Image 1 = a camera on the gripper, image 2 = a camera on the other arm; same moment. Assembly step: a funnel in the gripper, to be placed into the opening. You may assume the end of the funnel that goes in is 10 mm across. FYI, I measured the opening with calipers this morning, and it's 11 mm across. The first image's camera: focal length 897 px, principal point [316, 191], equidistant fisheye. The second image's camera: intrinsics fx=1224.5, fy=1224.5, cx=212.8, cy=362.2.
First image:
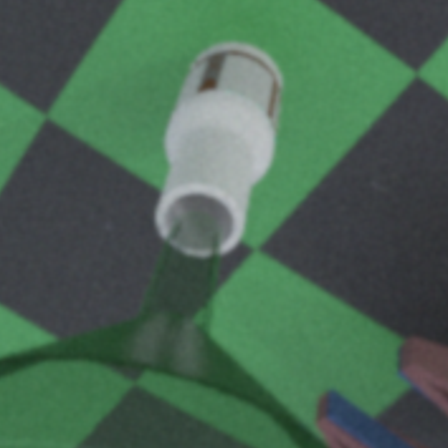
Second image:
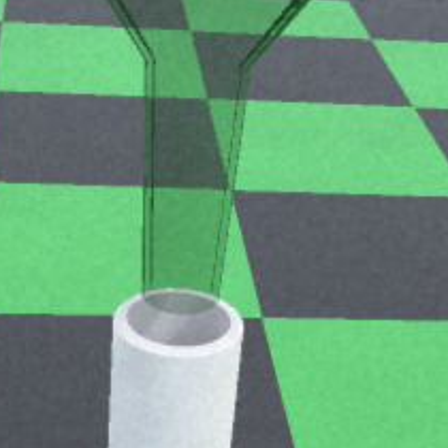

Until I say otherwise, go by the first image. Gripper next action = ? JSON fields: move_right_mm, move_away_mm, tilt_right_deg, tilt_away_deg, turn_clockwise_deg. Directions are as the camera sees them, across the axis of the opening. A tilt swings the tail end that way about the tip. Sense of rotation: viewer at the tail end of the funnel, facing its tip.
{"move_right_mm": 0.0, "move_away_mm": 0.0, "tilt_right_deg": 0, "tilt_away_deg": 0, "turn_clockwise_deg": 0}

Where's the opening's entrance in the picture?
[199, 222]

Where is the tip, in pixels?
[196, 232]

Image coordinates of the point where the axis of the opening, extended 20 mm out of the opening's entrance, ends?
[179, 302]

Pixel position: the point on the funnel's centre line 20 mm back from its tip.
[176, 316]

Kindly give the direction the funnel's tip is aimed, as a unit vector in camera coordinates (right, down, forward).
[0.03, -0.53, 0.85]

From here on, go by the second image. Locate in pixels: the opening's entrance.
[178, 318]

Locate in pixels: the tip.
[180, 295]

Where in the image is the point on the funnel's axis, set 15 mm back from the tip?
[190, 161]

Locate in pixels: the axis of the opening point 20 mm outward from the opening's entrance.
[192, 140]

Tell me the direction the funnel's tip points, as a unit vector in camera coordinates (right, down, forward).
[-0.08, 0.84, 0.54]

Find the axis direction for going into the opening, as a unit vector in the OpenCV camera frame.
[-0.08, 0.84, 0.54]

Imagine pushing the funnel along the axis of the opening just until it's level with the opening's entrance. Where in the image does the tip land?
[178, 318]

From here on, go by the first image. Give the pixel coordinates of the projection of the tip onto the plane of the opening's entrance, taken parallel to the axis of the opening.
[199, 222]
